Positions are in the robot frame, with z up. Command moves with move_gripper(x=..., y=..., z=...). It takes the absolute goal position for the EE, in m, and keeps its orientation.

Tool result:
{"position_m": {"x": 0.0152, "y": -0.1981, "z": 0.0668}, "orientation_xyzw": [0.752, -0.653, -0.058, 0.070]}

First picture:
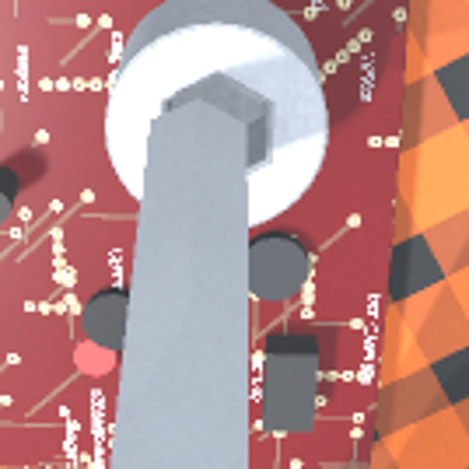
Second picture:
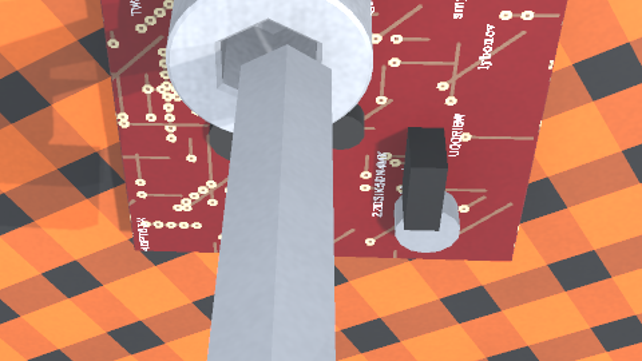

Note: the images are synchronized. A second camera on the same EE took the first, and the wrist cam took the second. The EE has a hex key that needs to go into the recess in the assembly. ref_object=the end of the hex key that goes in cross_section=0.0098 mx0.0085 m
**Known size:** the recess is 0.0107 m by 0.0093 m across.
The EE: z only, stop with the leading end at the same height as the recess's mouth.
move_gripper(x=0.0152, y=-0.1981, z=0.0640)
